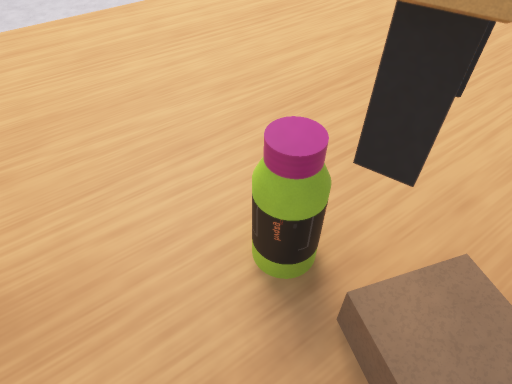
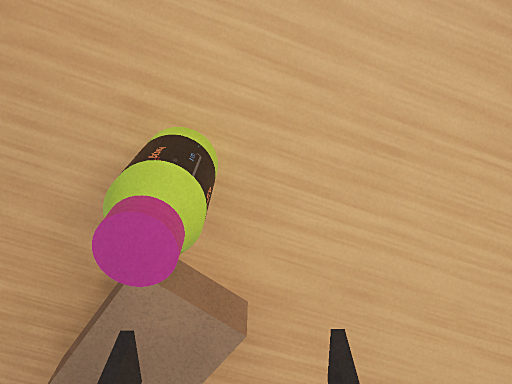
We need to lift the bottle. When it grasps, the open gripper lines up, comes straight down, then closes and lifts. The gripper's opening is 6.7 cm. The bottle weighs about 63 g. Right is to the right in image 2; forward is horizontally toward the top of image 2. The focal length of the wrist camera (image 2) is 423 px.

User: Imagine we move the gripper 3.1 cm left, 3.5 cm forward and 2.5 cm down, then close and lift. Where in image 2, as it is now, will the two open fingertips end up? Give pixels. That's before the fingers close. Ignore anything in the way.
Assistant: [63, 232] and [241, 231]

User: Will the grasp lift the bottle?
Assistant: Yes

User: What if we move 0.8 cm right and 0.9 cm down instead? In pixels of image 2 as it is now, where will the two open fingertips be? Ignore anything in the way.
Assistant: [165, 336] and [345, 334]

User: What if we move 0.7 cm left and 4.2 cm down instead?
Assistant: [147, 284] and [297, 282]

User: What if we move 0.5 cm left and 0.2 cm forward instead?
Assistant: [123, 351] and [313, 349]

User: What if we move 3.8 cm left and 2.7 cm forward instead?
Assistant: [16, 289] and [219, 287]

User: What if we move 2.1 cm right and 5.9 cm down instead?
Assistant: [215, 263] and [354, 262]

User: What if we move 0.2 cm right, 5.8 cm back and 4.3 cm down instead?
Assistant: [177, 380] and [311, 379]

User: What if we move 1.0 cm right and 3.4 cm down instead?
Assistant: [181, 295] and [338, 294]
